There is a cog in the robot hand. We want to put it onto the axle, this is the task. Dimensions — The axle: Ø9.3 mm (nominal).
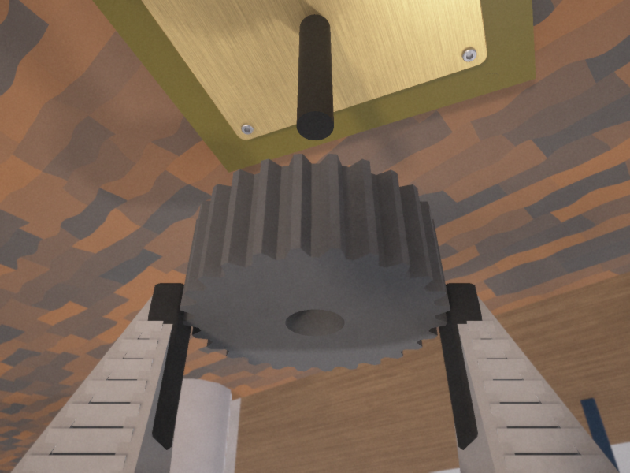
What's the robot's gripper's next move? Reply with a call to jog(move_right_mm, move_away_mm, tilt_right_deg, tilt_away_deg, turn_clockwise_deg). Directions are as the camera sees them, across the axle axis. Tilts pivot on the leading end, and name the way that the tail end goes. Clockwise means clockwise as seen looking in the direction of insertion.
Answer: jog(0.1, 0.0, 0, 0, 0)
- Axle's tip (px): [315, 126]
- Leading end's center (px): [315, 238]
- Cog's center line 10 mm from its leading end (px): [315, 280]
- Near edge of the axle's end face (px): [315, 111]
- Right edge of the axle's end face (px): [333, 126]
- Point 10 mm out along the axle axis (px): [315, 154]
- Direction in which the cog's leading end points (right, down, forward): [0.00, -0.81, 0.59]
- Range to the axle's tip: 12.2 cm
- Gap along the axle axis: 34.3 mm
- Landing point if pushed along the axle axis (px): [314, 126]
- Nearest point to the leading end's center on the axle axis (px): [315, 238]
